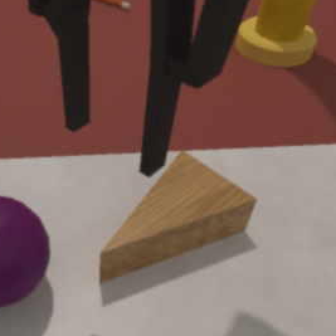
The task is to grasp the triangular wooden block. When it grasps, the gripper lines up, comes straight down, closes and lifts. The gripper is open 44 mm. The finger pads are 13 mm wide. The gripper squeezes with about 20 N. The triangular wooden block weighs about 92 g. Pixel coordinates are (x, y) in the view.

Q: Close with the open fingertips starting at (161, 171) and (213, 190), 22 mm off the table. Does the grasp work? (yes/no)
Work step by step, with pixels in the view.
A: Way in: a finger hits the triangular wooden block at (214, 181).
Answer: no
